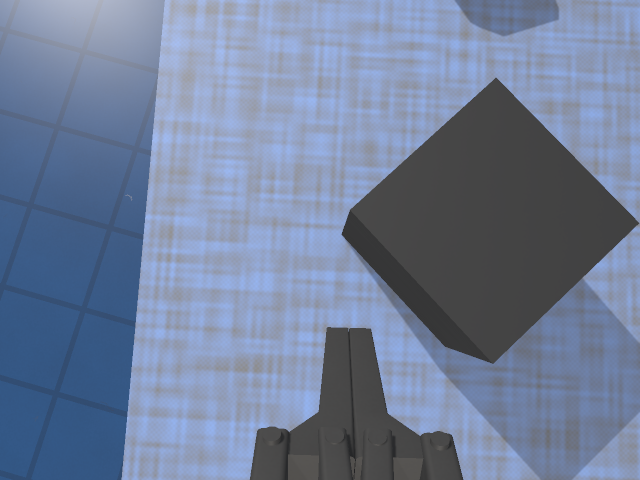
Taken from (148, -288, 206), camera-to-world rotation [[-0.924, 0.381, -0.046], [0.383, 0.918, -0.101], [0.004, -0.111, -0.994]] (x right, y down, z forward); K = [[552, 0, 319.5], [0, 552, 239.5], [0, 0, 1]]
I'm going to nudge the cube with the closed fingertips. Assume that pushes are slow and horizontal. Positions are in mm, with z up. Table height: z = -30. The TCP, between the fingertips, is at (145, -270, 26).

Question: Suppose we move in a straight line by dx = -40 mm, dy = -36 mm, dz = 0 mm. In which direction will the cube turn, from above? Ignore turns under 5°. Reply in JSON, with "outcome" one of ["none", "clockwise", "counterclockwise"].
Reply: {"outcome": "clockwise"}

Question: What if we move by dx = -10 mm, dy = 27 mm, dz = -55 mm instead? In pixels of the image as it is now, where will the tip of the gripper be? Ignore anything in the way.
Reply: (387, 390)

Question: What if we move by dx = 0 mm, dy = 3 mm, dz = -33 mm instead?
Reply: (346, 350)
